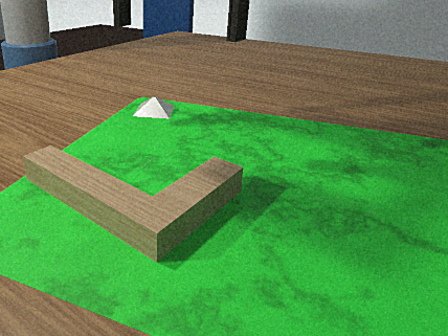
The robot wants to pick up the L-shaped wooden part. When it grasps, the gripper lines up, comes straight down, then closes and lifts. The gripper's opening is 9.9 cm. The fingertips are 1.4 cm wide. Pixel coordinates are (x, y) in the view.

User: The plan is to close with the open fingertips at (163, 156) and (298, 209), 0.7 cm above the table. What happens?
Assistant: It's held firmly, and lifts cleanly.
